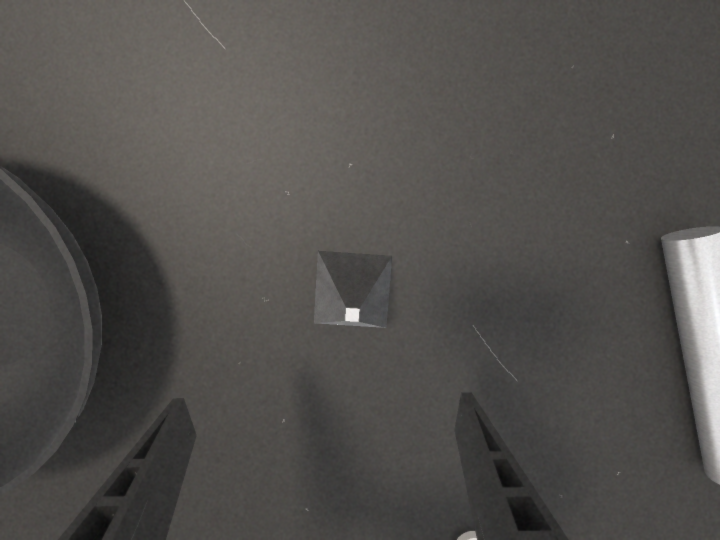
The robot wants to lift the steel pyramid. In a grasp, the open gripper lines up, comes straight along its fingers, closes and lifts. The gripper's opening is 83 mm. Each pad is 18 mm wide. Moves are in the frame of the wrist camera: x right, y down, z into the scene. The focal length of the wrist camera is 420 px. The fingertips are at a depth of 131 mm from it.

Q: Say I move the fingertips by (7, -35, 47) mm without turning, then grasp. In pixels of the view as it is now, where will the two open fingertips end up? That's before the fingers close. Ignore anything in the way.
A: (251, 296) and (447, 292)

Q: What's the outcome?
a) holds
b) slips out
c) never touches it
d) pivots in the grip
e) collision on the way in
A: a
